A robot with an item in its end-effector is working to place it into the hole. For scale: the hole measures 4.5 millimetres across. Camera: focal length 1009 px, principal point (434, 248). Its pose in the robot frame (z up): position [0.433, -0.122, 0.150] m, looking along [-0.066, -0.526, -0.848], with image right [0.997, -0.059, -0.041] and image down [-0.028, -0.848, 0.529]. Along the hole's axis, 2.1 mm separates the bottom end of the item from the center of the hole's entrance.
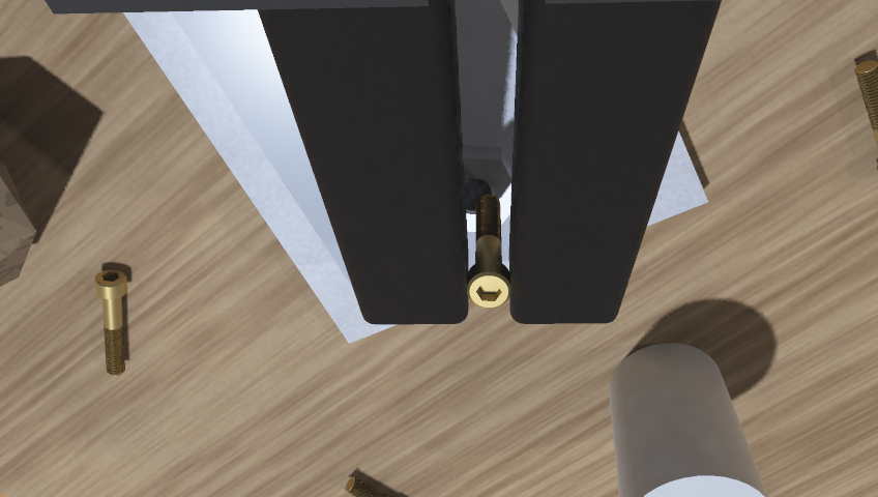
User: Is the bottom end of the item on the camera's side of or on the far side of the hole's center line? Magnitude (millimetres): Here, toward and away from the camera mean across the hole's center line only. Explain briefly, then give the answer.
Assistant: Tip at (488, 204), hole at (473, 196)
Gap along the axis ≈ 2.1 mm
Pushed straight in, it lands at (488, 196)
Its miss has a component of 0.2 px towards the camera
Scale that way ≈ 7.21 px/mm
Offset = 0.2 / 7.21 = 0.0 mm
Final answer: 0.0 mm
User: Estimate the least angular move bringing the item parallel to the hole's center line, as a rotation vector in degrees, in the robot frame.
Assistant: [0, 0, 0]
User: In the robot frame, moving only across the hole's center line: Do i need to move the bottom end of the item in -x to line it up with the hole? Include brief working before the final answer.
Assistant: Move right ≈ -1.7 mm, along [1.00, -0.04, 0.00]
Move away from the camera ≈ 0.0 mm, along [-0.04, -1.00, 0.00]
x: -1.7 × 1.0 + 0.0 × -0.04 = -1.7 mm
Final answer: yes
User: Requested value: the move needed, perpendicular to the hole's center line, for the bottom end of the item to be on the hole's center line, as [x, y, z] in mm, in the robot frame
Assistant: [-1.7, 0.0, 0.0]
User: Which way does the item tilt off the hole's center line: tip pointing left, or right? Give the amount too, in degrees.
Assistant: 0 degrees
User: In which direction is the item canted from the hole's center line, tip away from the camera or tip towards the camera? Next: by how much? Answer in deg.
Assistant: 0 degrees
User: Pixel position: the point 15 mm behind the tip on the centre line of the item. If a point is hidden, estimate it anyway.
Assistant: (488, 273)
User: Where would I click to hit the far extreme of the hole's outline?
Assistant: (473, 212)
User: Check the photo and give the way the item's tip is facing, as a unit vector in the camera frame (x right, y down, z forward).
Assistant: [0.04, -0.53, 0.85]
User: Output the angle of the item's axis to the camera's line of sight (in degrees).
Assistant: 29 degrees
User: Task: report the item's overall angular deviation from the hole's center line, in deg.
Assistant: 0 degrees
